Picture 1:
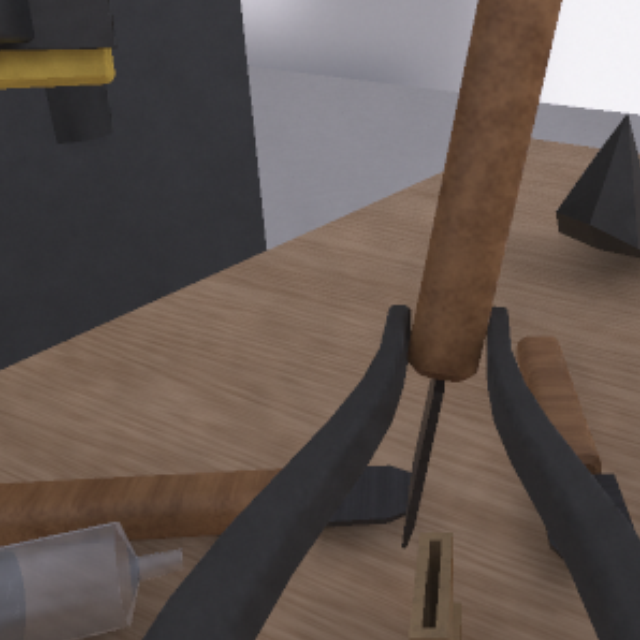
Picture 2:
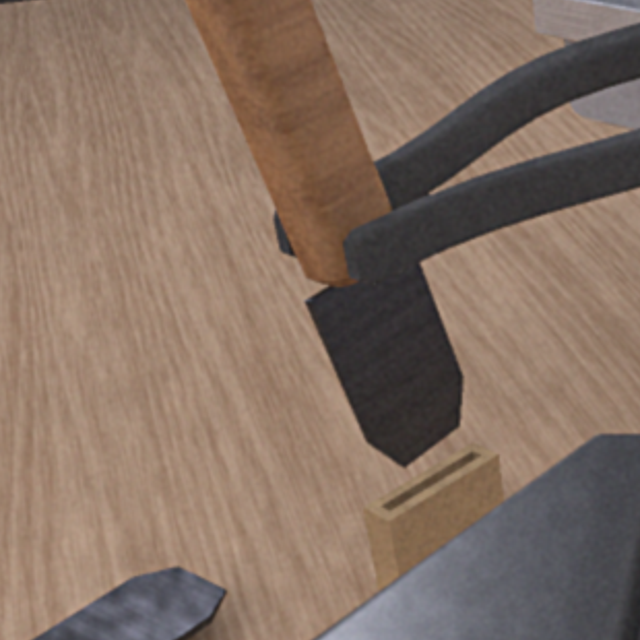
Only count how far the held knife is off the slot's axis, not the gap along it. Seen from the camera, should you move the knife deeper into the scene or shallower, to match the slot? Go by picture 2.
Deeper
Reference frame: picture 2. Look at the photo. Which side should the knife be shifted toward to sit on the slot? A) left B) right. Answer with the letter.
A
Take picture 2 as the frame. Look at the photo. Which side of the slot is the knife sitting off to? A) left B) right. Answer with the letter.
B
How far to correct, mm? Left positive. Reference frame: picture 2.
0.7 mm
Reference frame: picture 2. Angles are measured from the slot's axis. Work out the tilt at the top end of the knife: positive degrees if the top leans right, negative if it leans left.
-12°
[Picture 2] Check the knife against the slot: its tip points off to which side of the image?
Right
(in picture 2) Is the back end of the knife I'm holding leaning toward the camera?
No.
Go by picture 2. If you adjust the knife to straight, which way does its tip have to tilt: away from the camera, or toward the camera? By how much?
Away from the camera, 5 degrees
